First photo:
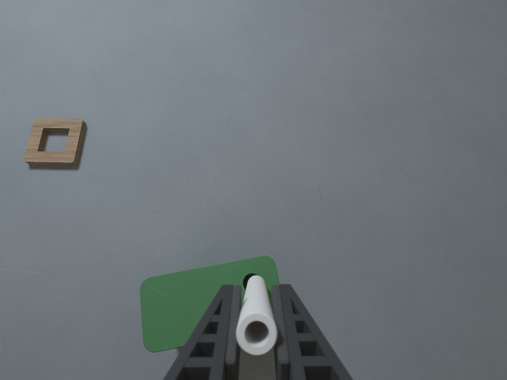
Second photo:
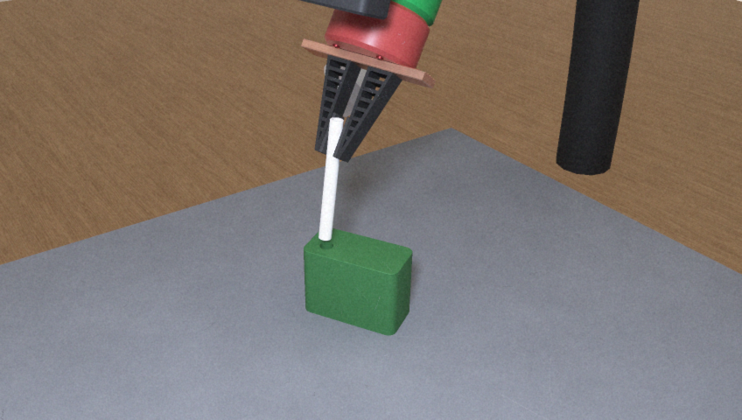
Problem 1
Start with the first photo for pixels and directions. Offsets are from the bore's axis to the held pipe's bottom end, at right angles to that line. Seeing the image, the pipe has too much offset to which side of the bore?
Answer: The right

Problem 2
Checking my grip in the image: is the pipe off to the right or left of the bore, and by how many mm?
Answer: Right, 2.0 mm

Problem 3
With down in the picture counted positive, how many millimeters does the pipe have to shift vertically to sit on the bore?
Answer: -1.0 mm

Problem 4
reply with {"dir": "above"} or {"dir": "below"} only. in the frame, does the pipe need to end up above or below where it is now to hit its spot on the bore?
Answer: {"dir": "above"}

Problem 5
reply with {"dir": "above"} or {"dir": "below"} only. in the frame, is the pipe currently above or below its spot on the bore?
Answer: {"dir": "below"}

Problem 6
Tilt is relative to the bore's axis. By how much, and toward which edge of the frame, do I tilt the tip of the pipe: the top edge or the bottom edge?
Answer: 7.5° toward the bottom edge

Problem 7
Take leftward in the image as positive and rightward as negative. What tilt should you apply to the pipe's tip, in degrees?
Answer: 1.7°
